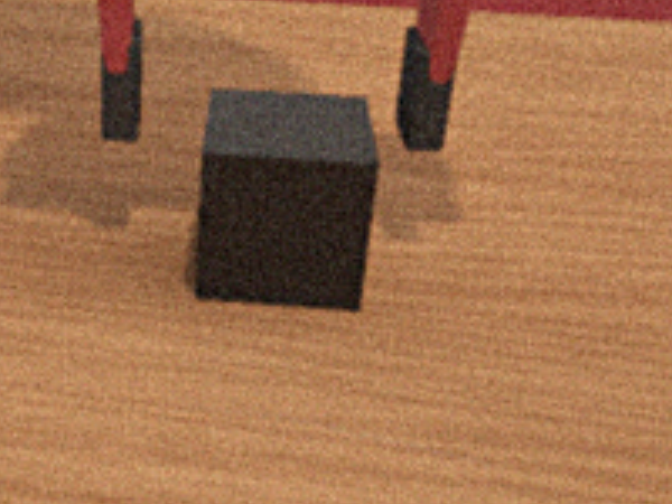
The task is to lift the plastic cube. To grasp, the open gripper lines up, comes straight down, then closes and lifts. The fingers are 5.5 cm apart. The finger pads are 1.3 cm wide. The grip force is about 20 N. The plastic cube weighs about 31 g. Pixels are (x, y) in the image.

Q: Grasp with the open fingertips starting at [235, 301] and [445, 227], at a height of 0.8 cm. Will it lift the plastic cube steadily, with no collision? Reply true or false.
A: false
